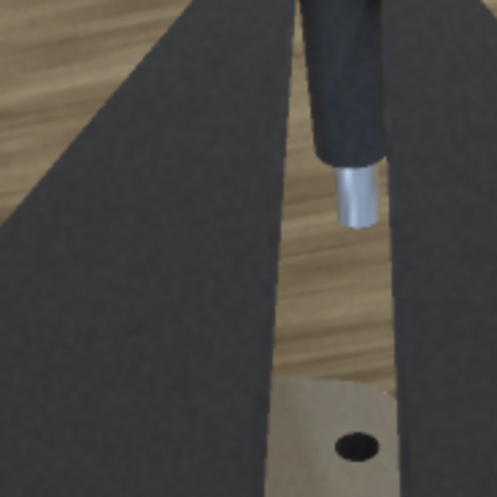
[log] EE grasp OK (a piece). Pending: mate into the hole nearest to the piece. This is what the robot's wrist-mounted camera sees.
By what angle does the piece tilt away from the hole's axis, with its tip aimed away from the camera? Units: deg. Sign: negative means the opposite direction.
4
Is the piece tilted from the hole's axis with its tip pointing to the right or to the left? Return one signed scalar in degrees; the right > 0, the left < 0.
4
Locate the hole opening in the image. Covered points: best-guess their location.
[357, 447]
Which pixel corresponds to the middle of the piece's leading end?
[359, 219]
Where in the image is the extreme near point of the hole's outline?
[357, 462]
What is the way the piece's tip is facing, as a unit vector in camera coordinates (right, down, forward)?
[0.07, 0.88, 0.46]
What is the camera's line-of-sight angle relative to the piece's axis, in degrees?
53
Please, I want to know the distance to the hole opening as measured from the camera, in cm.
20.6 cm
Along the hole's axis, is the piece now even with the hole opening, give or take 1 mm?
No
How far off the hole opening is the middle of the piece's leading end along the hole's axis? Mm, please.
37.4 mm
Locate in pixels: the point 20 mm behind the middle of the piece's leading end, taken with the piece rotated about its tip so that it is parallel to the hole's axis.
[360, 75]
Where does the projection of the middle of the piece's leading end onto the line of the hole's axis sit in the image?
[358, 220]
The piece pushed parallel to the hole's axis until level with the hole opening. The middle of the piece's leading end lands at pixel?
[358, 446]
